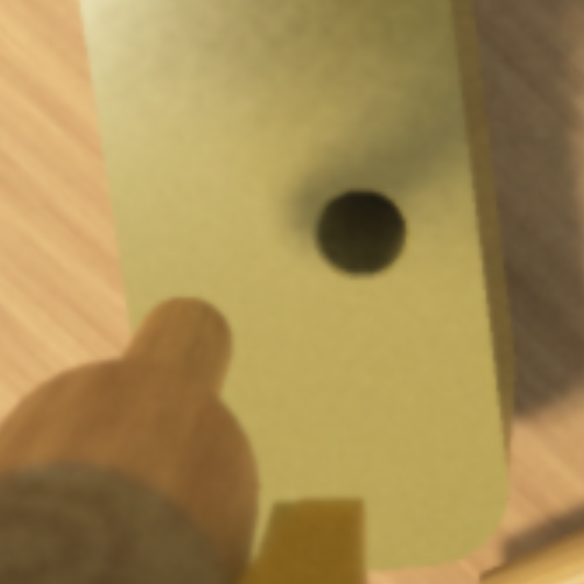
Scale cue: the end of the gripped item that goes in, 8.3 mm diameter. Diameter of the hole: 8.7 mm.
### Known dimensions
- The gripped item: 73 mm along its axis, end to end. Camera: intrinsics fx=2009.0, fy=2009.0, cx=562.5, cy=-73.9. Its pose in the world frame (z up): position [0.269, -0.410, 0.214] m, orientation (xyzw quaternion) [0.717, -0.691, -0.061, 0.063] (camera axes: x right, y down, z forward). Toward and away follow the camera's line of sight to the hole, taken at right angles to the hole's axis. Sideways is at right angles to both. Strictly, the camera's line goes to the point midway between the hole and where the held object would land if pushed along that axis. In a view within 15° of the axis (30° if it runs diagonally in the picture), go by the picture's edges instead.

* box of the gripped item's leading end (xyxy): [147, 306, 222, 380]
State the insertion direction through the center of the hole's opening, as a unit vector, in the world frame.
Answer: [0.00, 0.00, -1.00]
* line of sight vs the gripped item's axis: 12°
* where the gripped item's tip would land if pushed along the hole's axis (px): (233, 243)
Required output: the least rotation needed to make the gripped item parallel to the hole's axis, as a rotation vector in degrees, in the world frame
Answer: [-6, -11, 0]
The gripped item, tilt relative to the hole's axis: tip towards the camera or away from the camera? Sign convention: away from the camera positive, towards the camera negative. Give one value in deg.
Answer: 12
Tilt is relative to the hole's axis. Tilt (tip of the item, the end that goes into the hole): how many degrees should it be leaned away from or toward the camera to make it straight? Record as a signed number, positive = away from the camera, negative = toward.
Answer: -12°
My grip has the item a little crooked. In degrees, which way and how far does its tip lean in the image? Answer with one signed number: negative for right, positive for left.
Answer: 2°
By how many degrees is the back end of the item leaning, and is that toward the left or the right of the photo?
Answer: 2°, toward the right.
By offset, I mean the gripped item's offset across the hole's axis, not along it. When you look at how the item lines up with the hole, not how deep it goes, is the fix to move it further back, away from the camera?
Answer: No
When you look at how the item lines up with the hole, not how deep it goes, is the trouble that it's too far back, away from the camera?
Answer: Yes
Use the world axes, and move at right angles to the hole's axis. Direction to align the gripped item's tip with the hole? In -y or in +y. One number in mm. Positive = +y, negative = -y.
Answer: -12.4
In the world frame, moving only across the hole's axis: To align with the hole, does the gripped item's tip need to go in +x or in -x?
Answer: +x
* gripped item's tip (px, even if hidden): (184, 343)
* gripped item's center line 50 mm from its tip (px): (115, 506)
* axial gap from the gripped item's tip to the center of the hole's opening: 25.8 mm
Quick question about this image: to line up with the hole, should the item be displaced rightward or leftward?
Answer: It should be displaced rightward.
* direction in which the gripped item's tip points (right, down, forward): [-0.10, 0.01, 0.99]
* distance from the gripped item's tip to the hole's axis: 12.5 mm
